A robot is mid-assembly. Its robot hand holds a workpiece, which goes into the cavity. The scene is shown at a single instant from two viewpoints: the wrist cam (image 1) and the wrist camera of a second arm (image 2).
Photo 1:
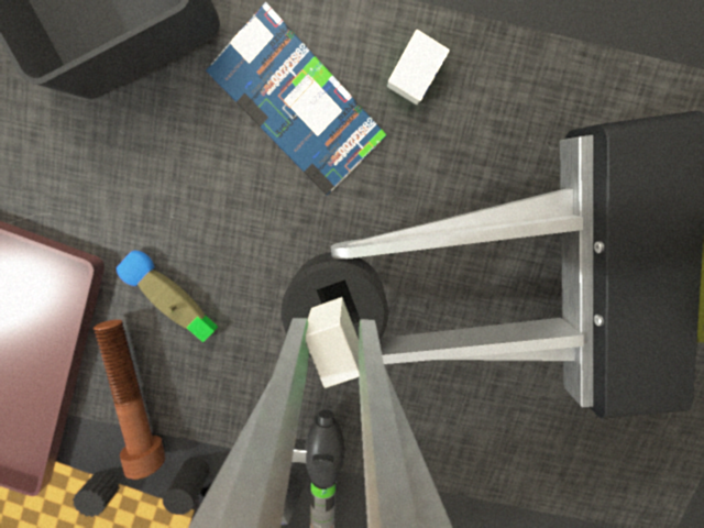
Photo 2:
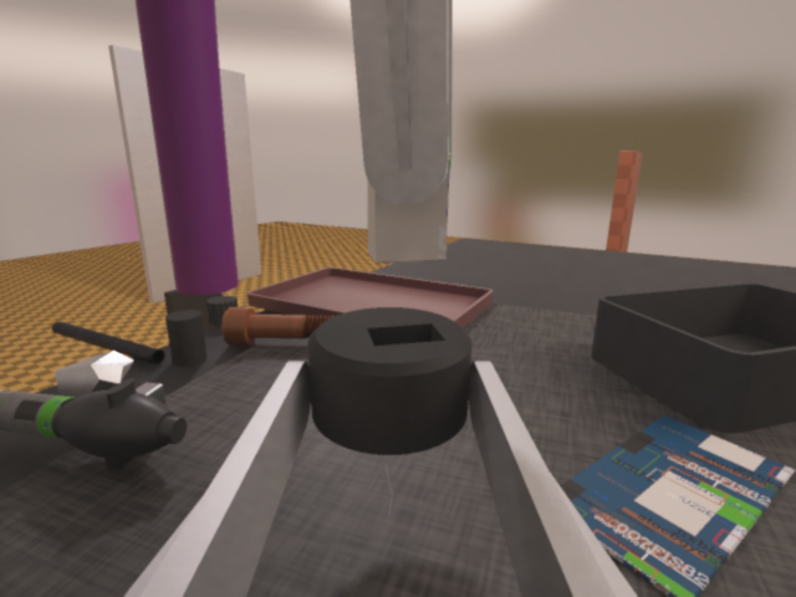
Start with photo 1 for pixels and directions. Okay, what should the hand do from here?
It's lined up and straight, so guide it straight in.

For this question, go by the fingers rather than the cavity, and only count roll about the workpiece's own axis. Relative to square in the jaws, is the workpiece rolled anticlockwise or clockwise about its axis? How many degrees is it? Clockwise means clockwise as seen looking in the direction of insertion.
Anticlockwise, 21.7°
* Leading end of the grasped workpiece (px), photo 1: (335, 324)
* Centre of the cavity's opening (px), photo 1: (338, 305)
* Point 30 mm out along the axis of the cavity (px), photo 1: (335, 330)
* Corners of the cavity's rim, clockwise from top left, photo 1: (316, 289), (345, 279), (361, 321), (332, 331)
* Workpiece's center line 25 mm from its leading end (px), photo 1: (332, 351)
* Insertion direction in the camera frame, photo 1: [0.00, -0.21, 0.98]
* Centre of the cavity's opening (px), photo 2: (404, 334)
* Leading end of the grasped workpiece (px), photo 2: (405, 257)
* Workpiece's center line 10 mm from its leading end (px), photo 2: (406, 222)
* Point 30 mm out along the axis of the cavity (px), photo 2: (406, 235)
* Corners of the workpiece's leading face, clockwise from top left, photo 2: (368, 253), (432, 251), (445, 260), (375, 263)
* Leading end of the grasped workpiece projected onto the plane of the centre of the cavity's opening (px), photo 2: (404, 333)
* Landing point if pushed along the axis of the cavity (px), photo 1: (338, 306)
